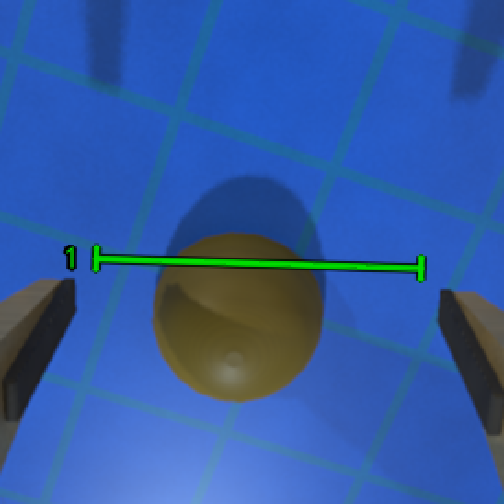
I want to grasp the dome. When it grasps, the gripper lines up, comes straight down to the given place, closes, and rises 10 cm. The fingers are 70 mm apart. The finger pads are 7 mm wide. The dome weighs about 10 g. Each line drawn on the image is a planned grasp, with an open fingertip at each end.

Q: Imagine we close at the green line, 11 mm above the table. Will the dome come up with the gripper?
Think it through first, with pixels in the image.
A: Open fingertips: (96, 258) and (421, 268)
Way in: clear.
The fingers overlap it by 3 mm from their tips.
They only catch its edge, so the first finger pushes it aside.
Answer: No
